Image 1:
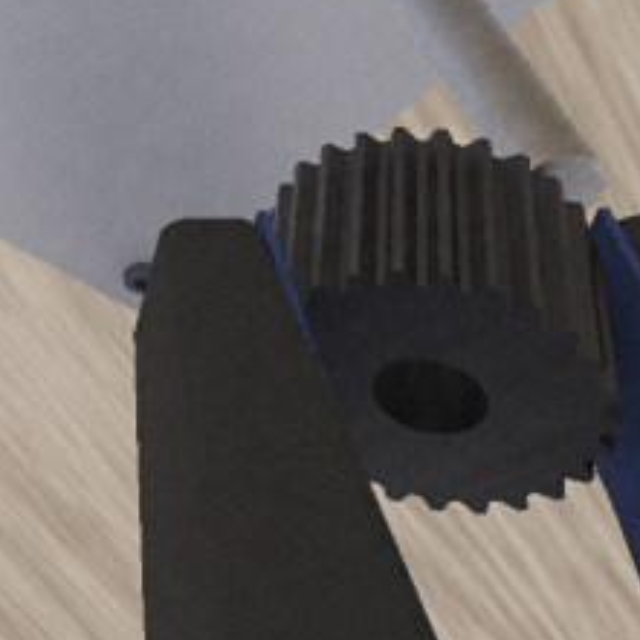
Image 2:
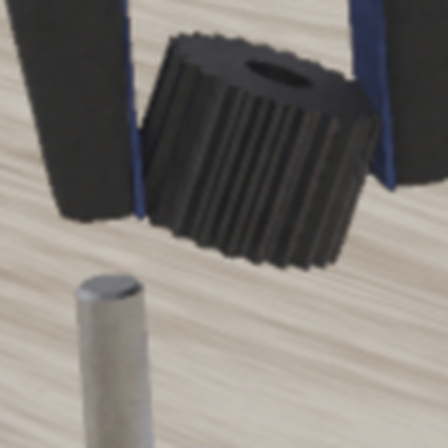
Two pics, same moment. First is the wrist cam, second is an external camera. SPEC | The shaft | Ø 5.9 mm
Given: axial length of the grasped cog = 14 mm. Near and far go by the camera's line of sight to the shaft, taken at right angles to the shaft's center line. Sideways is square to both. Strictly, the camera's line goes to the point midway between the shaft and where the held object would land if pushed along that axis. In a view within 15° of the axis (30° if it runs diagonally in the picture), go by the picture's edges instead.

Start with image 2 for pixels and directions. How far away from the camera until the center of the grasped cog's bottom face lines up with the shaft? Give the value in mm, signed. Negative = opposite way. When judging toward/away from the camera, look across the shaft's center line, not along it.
-2
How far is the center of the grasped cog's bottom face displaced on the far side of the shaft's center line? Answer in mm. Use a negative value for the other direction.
2
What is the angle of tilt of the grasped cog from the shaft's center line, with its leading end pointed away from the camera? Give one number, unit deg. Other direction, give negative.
0
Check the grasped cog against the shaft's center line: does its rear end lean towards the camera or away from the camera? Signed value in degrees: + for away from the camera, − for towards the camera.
0
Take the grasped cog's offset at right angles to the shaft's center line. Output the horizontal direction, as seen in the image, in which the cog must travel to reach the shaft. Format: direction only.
left
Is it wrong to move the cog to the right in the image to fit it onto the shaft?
Yes
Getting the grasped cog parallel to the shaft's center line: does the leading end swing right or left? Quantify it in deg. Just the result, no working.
21° right
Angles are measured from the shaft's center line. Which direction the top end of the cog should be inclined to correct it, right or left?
It should be inclined to the left.
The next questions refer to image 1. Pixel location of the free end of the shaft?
(566, 191)
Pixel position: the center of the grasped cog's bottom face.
(427, 243)
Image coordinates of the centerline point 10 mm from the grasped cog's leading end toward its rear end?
(428, 351)
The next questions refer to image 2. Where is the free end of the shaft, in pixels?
(109, 283)
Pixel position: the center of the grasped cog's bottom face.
(229, 222)
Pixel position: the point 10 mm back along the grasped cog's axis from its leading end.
(265, 114)
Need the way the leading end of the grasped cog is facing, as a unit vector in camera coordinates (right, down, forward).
[-0.33, 0.94, 0.10]
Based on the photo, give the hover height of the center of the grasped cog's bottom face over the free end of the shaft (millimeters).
4
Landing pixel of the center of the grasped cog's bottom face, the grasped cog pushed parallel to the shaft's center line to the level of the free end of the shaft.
(231, 264)
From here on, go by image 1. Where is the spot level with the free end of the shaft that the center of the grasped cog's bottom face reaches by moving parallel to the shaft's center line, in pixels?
(405, 203)
